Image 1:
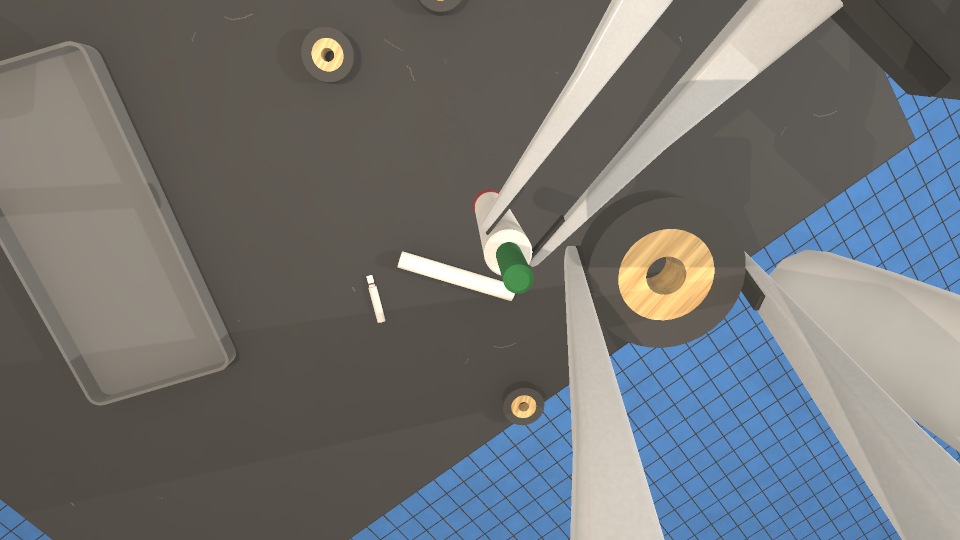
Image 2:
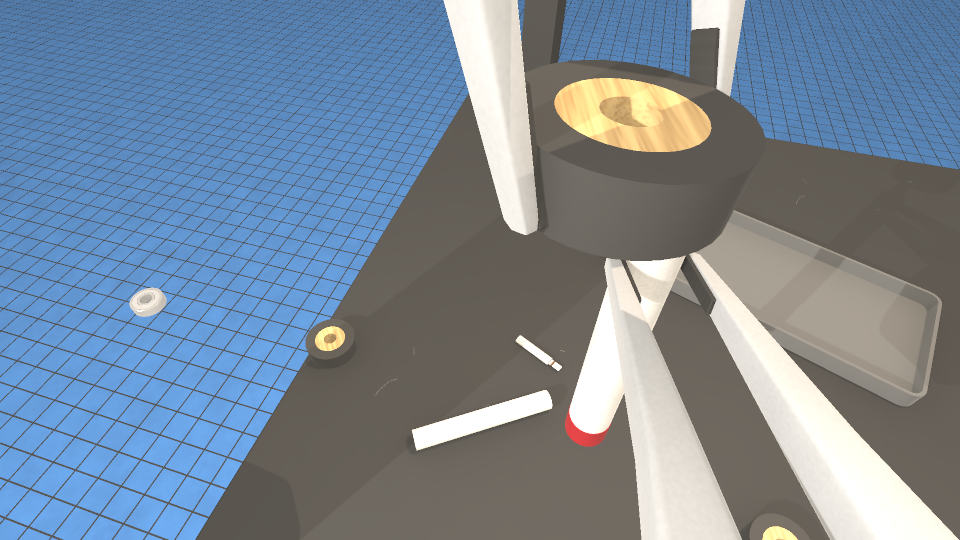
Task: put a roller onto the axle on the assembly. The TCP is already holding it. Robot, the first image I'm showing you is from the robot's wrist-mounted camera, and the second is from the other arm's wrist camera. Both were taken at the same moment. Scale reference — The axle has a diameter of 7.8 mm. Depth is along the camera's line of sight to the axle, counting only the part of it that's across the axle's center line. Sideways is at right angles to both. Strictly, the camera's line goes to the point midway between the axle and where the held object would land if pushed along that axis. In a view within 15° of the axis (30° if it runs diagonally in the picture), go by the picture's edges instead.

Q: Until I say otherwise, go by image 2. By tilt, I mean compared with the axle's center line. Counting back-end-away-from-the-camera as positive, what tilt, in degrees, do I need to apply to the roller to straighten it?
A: -2 degrees
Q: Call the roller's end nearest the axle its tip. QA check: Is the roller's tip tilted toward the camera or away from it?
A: The tip is tilted 2° toward the camera.
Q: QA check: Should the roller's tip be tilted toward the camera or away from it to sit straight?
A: The tip should be tilted 2° away from the camera.
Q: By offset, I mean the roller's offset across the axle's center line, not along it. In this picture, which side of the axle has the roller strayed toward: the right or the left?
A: It has strayed toward the left.
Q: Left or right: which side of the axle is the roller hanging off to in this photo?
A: left
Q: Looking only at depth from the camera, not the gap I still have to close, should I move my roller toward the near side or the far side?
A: Toward the far side.
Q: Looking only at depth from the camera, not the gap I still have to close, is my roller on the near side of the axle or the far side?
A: It's on the near side.
